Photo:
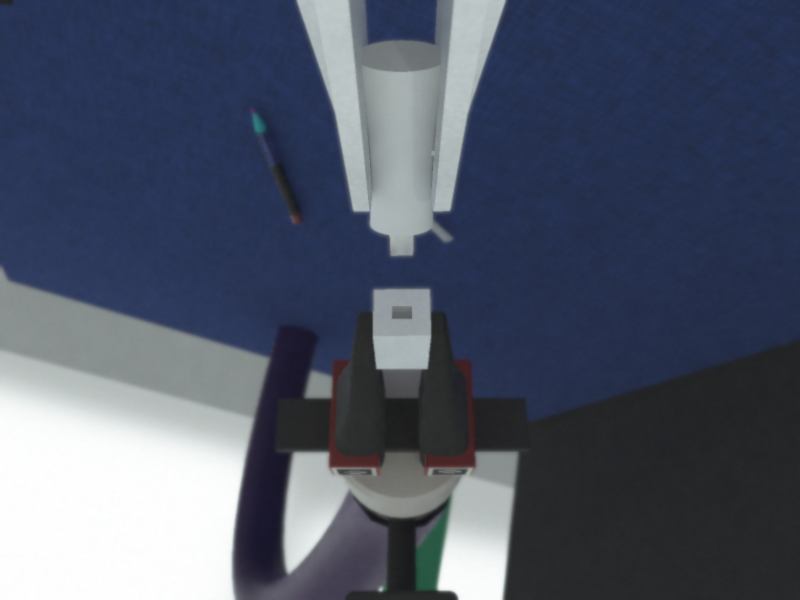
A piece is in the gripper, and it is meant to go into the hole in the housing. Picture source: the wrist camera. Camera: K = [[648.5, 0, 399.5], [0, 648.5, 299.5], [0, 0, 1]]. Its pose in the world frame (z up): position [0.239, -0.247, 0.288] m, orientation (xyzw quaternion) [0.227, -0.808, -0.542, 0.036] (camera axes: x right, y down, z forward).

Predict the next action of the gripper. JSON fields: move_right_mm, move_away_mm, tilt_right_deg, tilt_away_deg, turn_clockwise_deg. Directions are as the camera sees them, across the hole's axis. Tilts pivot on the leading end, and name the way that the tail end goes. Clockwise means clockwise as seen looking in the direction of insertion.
{"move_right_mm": 0.0, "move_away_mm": 0.0, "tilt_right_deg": 0, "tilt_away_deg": 0, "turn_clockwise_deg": 0}
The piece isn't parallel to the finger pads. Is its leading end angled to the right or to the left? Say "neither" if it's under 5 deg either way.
neither
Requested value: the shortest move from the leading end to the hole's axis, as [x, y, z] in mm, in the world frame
[0.0, 0.0, 0.0]
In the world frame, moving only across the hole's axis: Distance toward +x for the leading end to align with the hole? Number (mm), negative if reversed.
0.0
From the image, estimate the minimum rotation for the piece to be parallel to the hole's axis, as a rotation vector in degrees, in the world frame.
[0, 0, 0]
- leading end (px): x=401, y=249
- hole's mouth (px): x=401, y=312
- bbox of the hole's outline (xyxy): [391, 305, 412, 318]
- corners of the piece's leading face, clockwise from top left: x=390, y=243, x=412, y=243, x=413, y=256, x=390, y=256
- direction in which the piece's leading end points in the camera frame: [0.00, 0.41, 0.91]
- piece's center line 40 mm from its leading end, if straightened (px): x=401, y=93
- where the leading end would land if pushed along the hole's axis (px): x=401, y=312
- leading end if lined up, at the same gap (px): x=401, y=249
